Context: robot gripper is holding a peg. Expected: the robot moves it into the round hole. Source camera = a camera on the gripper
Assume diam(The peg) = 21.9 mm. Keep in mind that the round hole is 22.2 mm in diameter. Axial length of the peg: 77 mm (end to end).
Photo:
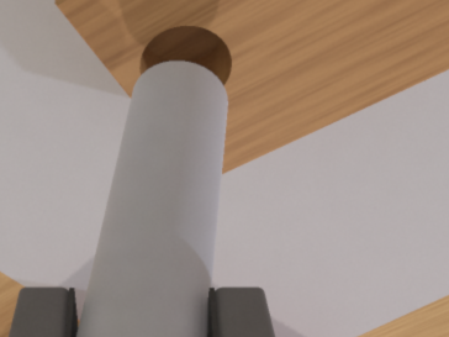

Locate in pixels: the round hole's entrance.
(185, 66)

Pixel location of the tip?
(180, 97)

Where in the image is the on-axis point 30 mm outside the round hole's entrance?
(191, 147)

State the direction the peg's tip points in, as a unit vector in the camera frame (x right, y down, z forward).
[0.13, -0.74, 0.66]

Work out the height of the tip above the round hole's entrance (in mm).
12 mm

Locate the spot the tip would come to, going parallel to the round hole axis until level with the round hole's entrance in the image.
(178, 66)

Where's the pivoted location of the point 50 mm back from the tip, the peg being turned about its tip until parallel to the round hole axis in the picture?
(189, 259)

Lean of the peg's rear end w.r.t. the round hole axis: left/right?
left

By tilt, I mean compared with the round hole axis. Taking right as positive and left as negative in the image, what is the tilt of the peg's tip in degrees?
8°
